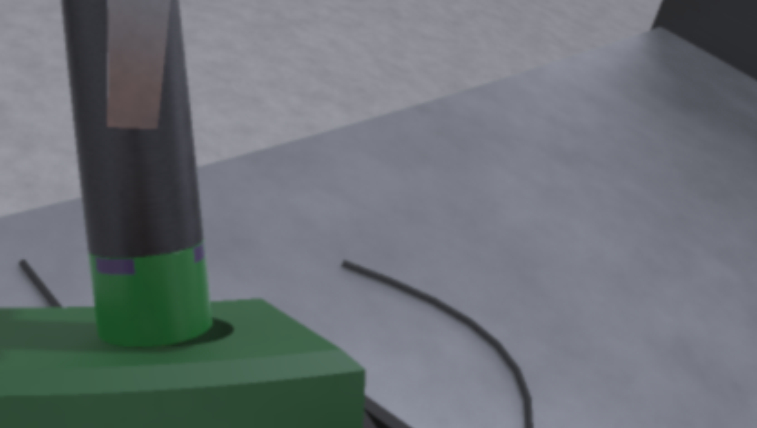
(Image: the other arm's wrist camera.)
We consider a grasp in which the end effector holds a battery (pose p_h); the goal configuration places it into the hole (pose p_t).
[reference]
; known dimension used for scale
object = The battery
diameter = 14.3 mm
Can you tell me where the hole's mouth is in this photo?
[168, 328]
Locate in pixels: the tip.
[155, 330]
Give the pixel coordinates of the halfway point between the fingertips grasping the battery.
[128, 123]
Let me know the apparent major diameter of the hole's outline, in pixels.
131 px
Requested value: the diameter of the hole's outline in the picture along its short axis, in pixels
33 px
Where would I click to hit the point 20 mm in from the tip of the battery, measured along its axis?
[138, 173]
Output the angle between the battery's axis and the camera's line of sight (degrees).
72 degrees
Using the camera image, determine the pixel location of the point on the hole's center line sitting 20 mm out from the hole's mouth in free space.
[169, 176]
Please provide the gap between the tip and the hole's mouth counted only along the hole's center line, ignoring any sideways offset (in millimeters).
0.9 mm
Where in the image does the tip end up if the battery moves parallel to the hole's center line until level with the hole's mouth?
[155, 337]
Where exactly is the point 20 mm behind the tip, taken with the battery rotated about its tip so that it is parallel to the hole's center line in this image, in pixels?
[155, 172]
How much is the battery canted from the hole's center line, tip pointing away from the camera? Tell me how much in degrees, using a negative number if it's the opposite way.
3
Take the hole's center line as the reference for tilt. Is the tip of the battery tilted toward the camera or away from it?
away
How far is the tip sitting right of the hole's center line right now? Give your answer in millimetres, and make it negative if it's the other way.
-1.7
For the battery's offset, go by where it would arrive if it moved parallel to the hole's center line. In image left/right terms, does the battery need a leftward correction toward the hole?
No
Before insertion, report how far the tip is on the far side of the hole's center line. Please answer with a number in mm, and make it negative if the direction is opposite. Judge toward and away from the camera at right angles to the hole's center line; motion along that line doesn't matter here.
-4.4
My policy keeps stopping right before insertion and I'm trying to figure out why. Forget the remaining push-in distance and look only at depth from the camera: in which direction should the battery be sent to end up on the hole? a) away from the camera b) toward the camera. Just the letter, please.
a
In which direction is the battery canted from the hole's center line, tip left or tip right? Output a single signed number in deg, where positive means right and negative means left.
6
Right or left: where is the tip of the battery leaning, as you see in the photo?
right
